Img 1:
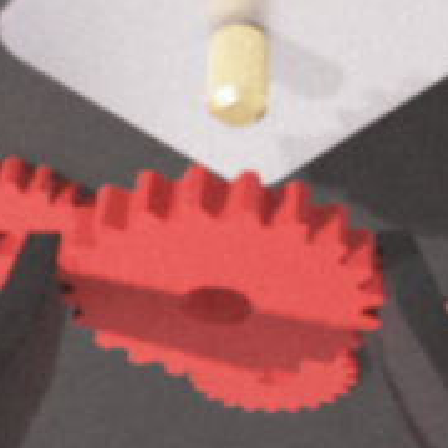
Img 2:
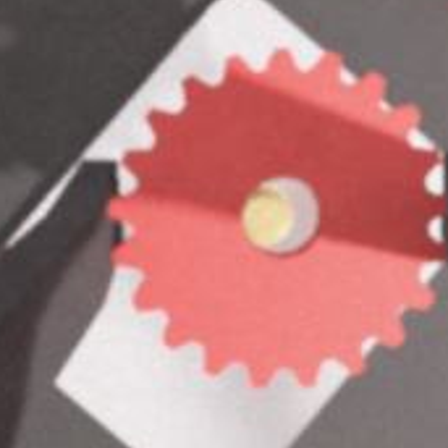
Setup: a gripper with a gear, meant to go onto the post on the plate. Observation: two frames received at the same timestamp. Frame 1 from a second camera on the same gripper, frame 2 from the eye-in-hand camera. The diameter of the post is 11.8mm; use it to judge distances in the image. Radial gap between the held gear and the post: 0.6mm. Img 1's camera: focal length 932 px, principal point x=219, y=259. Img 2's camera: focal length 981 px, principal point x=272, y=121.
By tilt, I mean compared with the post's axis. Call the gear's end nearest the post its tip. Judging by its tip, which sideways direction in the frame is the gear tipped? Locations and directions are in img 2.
Left
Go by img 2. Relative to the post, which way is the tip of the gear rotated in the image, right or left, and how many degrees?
Left, 2.7 degrees
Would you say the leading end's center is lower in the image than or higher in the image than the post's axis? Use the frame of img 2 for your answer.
Higher
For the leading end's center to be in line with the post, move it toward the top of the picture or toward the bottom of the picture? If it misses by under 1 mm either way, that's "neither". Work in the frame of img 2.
Down
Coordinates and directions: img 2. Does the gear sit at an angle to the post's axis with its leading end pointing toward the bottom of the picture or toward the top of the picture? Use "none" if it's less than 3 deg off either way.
none
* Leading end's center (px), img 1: x=220, y=268
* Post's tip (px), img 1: x=237, y=115
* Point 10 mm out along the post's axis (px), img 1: x=235, y=156
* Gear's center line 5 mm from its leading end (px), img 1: x=218, y=292
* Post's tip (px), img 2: x=264, y=217
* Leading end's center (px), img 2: x=279, y=214
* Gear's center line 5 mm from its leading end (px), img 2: x=282, y=217
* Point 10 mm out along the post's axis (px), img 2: x=265, y=221
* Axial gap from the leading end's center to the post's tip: 32.6 mm
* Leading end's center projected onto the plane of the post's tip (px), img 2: x=273, y=201
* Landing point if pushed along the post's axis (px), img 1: x=226, y=125
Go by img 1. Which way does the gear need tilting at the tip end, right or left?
Left
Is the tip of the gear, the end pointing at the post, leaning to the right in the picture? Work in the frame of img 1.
Yes
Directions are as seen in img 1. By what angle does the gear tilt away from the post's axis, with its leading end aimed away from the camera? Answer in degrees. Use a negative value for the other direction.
1.2
